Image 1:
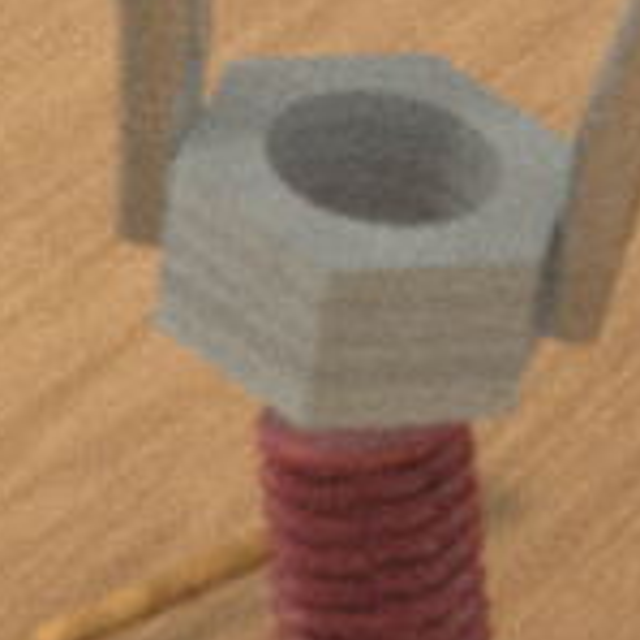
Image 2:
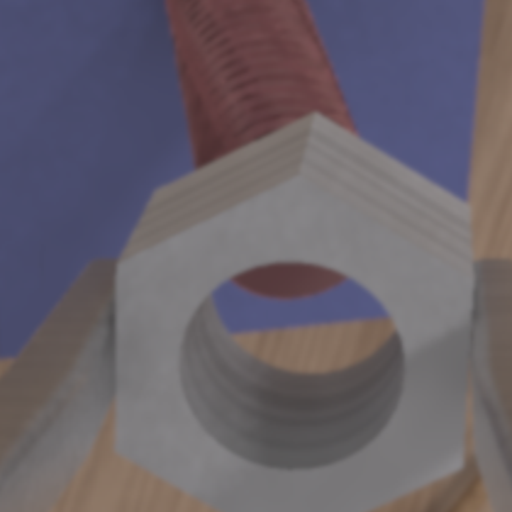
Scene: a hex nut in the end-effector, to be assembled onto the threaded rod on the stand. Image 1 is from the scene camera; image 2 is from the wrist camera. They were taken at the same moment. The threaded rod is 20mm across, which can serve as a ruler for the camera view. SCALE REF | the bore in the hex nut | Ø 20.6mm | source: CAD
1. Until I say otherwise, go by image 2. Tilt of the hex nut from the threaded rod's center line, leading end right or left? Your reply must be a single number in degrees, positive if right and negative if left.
12

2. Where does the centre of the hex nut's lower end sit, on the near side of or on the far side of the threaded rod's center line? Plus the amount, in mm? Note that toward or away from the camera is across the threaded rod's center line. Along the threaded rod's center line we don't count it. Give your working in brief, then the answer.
Image 2: leading end at [309, 281], threaded rod at [298, 228]
Image 1: leading end at [357, 316], threaded rod at [361, 409]
Let g be the gap along the axis, d the offset away from image 2's camera, and s the offset to the right in image 2
s ≈ -0.4 mm
In image 2 it looks 5.5 mm out along the axis: 0.57 g + 0.82 d = 5.5
In image 1 it looks 8.2 mm out along the axis: 0.91 g + 0.4 d + 0.01 s = 8.2
Solving: g = 8.7 mm, d = 0.6 mm
Final answer: Far side, 0.6 mm

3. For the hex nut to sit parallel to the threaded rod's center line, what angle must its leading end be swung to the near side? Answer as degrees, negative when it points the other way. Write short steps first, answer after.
Leading end at [309, 281]
10 mm back along its center line: [300, 329]
If it were straight, that would be at [327, 343]
The difference has a component of 18.5 px to the near side
At about 8.38 px/mm, that's 18.5 / 8.38 = 2.2 mm
Its tail end leans asin(2.2 / 10) = 13° that way, so its leading end points to the far side
Final answer: 13

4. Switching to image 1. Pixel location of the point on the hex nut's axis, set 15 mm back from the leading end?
[380, 176]

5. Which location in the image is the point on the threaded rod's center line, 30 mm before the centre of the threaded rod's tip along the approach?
[331, 92]

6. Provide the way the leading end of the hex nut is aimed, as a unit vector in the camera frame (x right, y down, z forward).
[-0.23, 0.79, 0.57]

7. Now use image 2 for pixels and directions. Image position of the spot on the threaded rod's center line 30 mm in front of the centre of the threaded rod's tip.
[352, 417]

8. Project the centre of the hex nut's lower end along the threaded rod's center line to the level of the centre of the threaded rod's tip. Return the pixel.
[296, 234]

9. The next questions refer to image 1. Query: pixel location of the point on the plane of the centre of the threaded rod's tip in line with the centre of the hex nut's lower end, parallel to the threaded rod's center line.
[366, 405]

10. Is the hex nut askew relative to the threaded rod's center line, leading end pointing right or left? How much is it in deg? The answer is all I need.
Left, 12°
